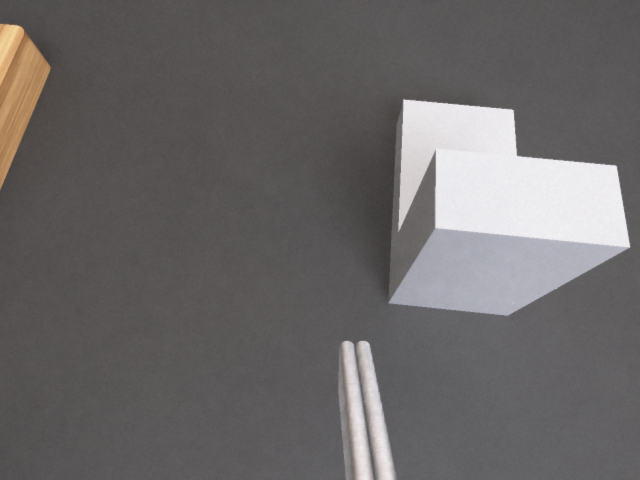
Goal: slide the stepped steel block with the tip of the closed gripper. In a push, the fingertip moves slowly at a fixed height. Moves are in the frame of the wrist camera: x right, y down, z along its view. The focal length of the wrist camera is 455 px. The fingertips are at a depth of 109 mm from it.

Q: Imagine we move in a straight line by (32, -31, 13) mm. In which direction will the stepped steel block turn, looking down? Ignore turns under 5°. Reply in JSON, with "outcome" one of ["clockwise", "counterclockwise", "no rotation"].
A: {"outcome": "no rotation"}
